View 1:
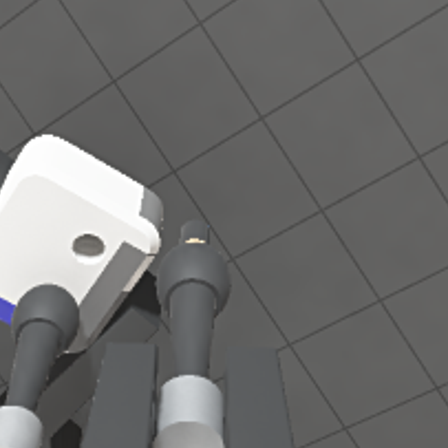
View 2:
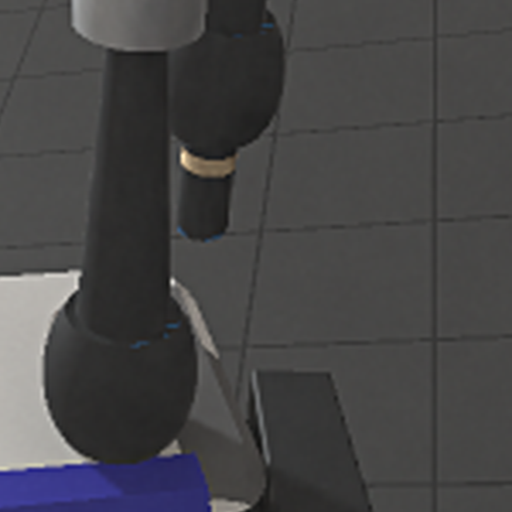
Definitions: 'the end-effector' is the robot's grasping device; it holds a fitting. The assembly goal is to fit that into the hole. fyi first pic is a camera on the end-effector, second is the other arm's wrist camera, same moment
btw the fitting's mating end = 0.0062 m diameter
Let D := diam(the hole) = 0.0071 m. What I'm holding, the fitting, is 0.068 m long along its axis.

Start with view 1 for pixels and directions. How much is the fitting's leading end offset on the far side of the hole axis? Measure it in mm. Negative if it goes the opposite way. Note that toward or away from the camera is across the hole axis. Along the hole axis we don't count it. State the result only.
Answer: -9
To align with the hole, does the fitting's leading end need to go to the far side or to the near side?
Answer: Far side
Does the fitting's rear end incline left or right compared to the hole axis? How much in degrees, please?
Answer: 1° right
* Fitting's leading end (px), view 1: (195, 230)
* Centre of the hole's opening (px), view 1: (88, 248)
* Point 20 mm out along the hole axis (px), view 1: (76, 297)
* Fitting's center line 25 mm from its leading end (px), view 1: (193, 294)
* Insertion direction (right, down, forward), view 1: [0.04, -0.44, 0.90]
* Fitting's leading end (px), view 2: (200, 228)
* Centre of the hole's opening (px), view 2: (84, 324)
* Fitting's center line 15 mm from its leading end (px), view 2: (213, 117)
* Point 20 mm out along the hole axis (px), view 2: (91, 163)
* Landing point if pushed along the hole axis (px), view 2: (200, 230)
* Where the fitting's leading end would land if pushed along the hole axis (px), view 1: (195, 230)
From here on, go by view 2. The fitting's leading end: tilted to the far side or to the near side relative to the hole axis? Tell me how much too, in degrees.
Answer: 0°
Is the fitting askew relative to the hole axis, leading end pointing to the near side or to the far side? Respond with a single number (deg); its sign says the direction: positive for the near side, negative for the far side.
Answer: 0
